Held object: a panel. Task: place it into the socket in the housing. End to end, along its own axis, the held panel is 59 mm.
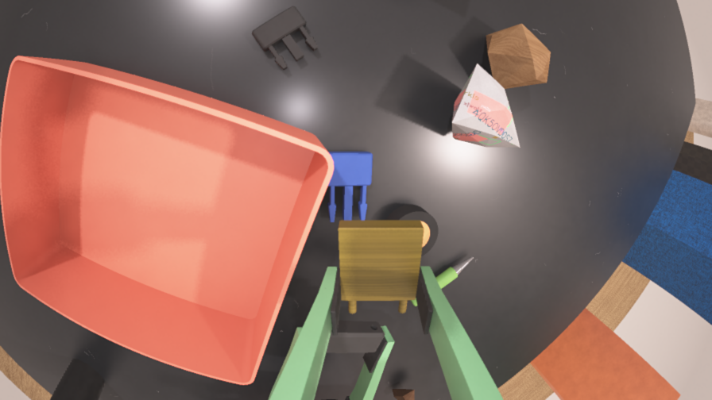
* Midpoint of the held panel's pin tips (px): [377, 311]
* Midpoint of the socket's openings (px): [354, 327]
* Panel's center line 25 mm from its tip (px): [379, 279]
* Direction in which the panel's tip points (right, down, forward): [0.02, 0.93, 0.37]
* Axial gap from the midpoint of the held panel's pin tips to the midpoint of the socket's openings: 21.1 mm
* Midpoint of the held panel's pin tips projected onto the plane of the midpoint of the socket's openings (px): [365, 335]
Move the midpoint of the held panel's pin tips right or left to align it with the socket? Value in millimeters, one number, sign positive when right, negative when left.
-8.7
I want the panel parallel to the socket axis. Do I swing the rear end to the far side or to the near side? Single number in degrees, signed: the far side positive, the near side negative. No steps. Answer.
11
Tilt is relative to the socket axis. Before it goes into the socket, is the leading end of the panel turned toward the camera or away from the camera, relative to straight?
away
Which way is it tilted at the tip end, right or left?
right
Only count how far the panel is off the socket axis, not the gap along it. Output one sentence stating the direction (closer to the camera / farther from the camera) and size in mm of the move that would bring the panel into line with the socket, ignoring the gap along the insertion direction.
Move it 3.2 mm farther from the camera.
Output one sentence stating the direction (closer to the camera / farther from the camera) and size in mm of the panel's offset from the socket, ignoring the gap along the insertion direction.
The panel is 3.2 mm closer to the camera.
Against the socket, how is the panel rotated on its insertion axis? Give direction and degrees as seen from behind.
Clockwise 19°
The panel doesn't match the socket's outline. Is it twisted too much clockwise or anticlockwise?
clockwise
